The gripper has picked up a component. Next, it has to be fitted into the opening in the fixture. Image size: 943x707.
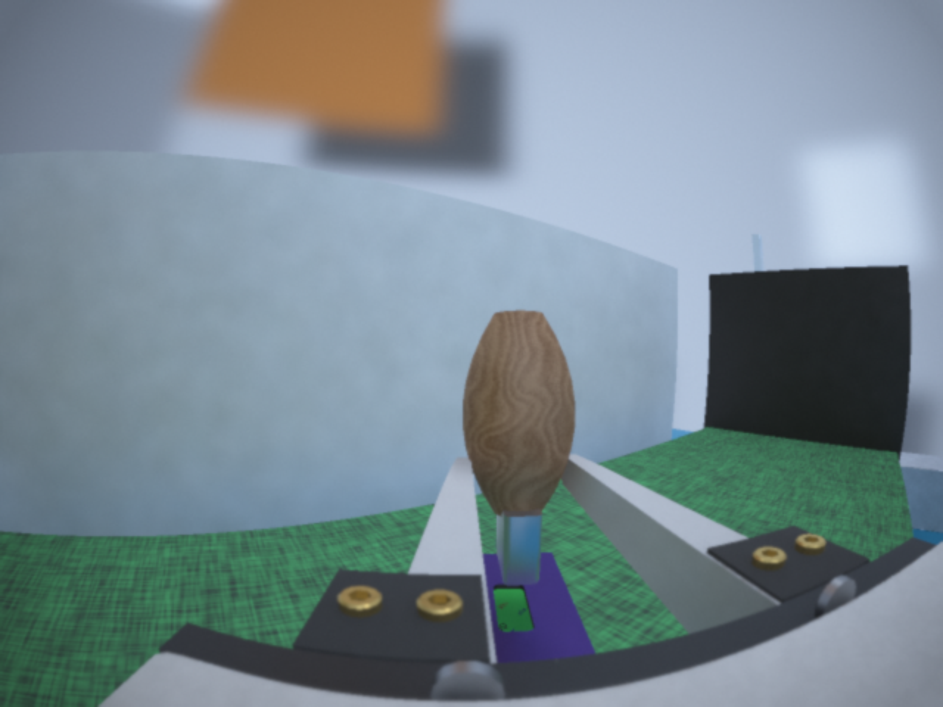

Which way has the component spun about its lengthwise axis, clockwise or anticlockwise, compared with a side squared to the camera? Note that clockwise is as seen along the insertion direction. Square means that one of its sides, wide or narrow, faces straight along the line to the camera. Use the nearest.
Anticlockwise

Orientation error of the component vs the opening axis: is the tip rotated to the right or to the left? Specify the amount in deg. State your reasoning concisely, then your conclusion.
Tip at (515, 565)
50 mm back along its center line: (518, 414)
If it were straight, that would be at (525, 416)
The difference has a component of 6.7 px to the left
At about 3.36 px/mm, that's 6.7 / 3.36 = 2.0 mm
Its tail end leans asin(2.0 / 50) = 2° that way, so its tip points to the right
Final answer: Right, 2°

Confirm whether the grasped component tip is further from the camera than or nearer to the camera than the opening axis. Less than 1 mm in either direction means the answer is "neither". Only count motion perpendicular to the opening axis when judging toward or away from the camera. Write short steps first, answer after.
Tip at (515, 565), opening at (512, 605)
Gap along the axis ≈ 16.8 mm
Pushed straight in, it lands at (512, 605)
Its miss has a component of 0.3 px further from the camera
Scale that way ≈ 1.65 px/mm
Offset = 0.3 / 1.65 = 0.2 mm
Final answer: neither

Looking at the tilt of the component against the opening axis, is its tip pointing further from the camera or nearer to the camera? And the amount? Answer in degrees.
Nearer, 4°

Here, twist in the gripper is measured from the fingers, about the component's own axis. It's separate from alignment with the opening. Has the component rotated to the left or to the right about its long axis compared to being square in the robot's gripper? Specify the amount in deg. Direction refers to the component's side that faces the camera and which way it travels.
0°
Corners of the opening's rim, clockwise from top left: (492, 584), (523, 583), (535, 630), (499, 631)
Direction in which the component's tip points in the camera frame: [0.00, 1.00, -0.04]
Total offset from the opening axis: 0.2 mm
